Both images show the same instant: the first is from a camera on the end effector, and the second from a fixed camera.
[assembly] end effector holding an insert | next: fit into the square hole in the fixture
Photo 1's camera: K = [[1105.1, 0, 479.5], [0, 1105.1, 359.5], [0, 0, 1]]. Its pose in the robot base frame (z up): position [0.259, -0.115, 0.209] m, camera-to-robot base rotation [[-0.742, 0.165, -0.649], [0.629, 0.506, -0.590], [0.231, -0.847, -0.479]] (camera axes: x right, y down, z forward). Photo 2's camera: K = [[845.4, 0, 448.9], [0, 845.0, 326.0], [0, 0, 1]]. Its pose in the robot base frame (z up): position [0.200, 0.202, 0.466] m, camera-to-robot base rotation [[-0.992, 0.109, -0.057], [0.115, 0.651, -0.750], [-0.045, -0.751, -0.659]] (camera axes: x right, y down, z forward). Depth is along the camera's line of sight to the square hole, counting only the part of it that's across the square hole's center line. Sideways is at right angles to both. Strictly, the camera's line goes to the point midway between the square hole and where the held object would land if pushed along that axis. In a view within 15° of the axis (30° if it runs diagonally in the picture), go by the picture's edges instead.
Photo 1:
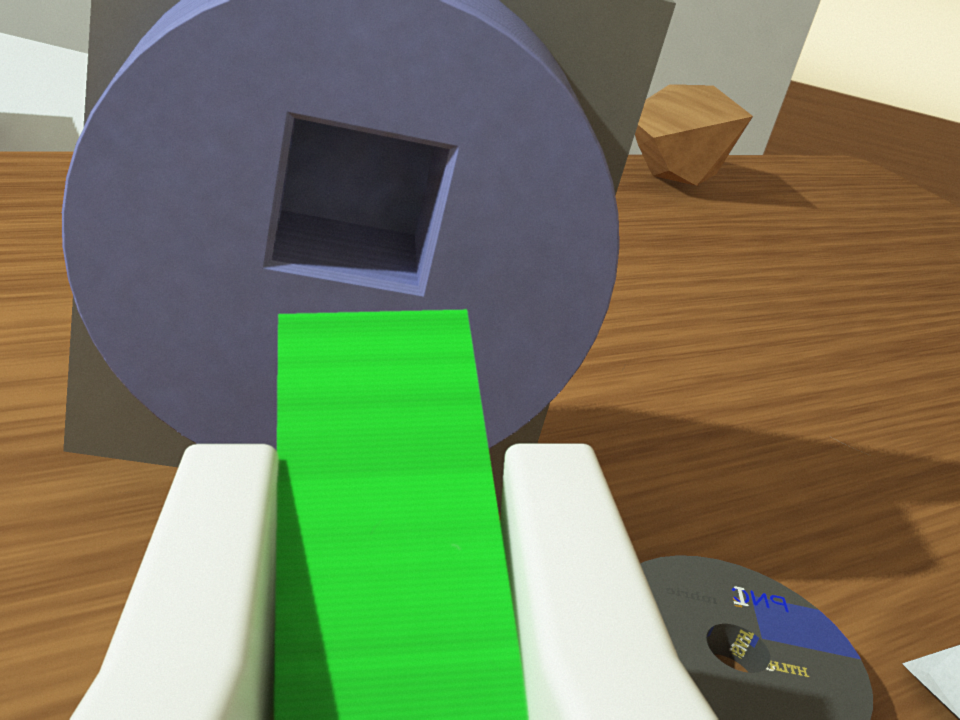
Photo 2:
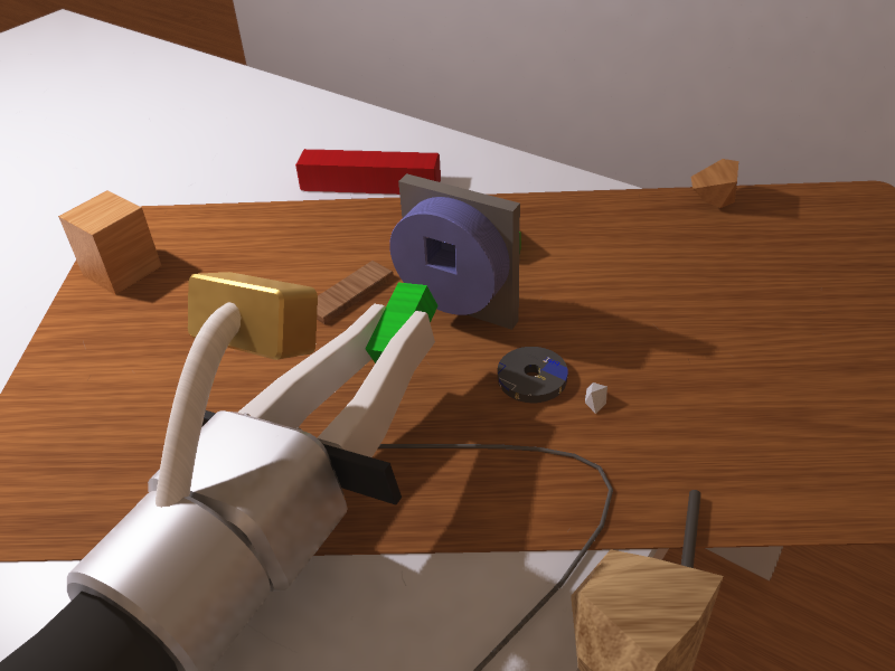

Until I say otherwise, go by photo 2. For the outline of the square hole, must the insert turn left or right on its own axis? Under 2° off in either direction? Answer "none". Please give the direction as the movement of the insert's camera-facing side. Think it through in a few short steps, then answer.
Across its tip, its midline runs from (404, 292) to (432, 295)
Matched to the square hole, that would run from (403, 290) to (433, 297)
So it's rolled about 10° left
Final answer: Right

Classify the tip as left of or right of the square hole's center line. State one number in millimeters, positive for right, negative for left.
5.9

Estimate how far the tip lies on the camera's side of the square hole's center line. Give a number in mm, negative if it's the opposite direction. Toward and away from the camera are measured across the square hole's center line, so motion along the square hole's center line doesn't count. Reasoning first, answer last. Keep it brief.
Photo 2: tip at (418, 294), square hole at (440, 255)
Photo 1: tip at (372, 374), square hole at (358, 208)
Let g be the gap along the axis, d the offset away from photo 2's camera, and s the offset to the right in photo 2
s ≈ 5.9 mm
In photo 2 it looks 26.0 mm out along the axis: 0.73 g + 0.68 d - 0.01 s = 26.0
In photo 1 it looks 2.3 mm across the axis (right is positive): -0.68 d + 0.73 s = 2.3
Solving: g = 32.9 mm, d = 3.0 mm
Final answer: -3.0

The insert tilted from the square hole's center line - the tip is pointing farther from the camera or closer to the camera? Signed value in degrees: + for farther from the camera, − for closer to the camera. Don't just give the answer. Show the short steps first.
Tip at (418, 294)
20 mm back along its center line: (405, 320)
If it were straight, that would be at (401, 313)
The difference has a component of 3.4 px farther from the camera
At about 1.05 px/mm, that's 3.4 / 1.05 = 3.2 mm
Its rear end leans asin(3.2 / 20) = 9° that way, so its tip points closer to the camera
Final answer: -9

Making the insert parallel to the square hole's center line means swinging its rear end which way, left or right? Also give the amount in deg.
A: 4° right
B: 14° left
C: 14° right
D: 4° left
B

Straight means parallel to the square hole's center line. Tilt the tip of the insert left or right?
Right

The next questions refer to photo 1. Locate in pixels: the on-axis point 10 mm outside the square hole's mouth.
(357, 239)

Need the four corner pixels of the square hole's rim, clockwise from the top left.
(293, 120), (450, 151), (418, 289), (270, 263)

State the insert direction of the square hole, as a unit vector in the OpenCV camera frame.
[-0.08, -0.51, 0.86]

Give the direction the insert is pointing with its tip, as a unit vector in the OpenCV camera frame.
[-0.12, -0.73, 0.67]

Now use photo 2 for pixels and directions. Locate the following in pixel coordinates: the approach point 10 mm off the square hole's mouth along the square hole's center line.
(432, 264)

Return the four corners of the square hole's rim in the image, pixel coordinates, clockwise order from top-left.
(424, 237), (454, 246), (455, 273), (426, 264)

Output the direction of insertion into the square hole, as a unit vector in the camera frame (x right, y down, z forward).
[0.49, -0.59, 0.64]

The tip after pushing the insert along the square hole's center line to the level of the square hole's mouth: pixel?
(445, 264)

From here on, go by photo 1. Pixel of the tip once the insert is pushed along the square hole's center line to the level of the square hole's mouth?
(374, 251)
